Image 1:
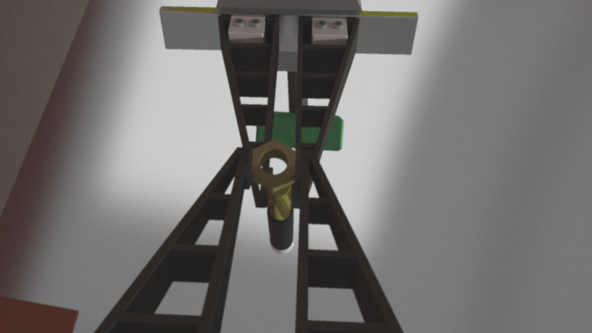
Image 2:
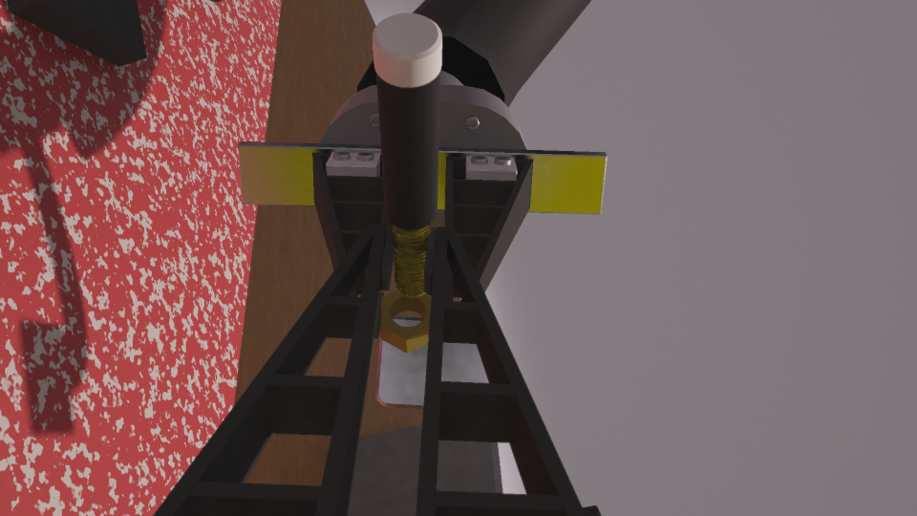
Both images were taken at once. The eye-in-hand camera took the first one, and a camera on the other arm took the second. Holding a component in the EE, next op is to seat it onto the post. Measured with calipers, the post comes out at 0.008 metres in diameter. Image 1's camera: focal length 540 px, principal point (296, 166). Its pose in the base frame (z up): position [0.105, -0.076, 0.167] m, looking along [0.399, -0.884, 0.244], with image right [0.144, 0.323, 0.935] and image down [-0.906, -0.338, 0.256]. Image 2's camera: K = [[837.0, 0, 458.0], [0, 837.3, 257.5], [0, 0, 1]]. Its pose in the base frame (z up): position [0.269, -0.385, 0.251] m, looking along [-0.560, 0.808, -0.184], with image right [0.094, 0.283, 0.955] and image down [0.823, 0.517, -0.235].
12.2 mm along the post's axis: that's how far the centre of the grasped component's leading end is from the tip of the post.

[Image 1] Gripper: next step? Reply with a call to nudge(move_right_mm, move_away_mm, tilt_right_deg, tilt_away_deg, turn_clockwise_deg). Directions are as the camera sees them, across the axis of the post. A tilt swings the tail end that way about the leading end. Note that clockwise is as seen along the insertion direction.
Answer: nudge(1.3, -0.1, 0, 0, 0)
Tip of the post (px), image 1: (279, 185)
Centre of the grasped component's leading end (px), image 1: (274, 170)
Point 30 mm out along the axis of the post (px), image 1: (277, 145)
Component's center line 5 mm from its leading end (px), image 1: (273, 163)
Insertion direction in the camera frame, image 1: [-0.01, 0.40, 0.92]
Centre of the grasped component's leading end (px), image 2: (408, 311)
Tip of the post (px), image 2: (412, 283)
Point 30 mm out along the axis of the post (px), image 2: (414, 348)
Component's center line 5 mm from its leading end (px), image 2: (408, 322)
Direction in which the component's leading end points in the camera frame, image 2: [0.03, -0.56, -0.82]
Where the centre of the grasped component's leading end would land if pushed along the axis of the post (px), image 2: (407, 282)
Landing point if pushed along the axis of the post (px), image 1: (275, 185)
